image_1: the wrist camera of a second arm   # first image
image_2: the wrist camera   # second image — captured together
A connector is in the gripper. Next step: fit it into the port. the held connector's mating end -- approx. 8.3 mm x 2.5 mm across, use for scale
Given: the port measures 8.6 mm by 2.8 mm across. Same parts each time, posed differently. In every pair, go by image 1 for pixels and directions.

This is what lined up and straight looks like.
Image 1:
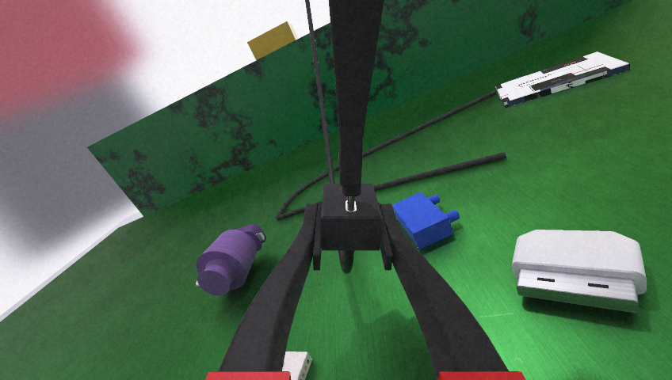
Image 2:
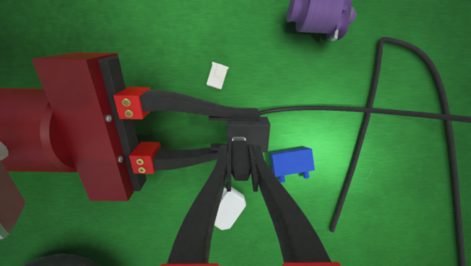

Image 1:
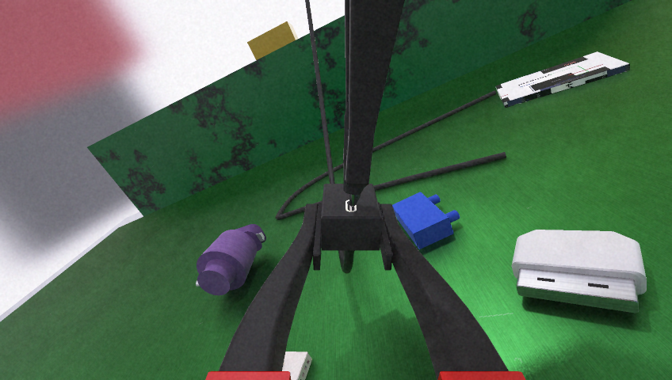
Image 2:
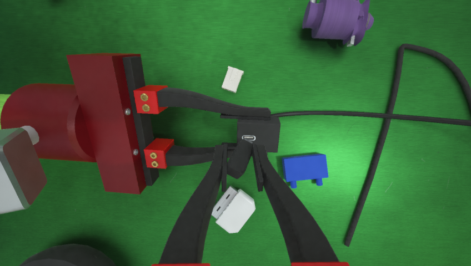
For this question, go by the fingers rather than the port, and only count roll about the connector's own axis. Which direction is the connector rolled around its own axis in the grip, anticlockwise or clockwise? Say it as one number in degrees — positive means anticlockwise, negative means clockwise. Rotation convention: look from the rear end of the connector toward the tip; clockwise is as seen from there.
-22.7
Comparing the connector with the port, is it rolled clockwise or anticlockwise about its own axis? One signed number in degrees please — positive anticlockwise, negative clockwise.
-22.4
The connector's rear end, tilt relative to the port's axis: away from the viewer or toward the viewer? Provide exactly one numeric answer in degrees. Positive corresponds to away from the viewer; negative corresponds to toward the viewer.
-9.5
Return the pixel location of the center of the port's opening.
(350, 205)
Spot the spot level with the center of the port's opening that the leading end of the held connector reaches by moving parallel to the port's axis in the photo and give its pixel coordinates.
(354, 206)
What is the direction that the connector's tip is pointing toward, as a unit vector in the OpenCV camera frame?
[0.00, 0.81, 0.58]
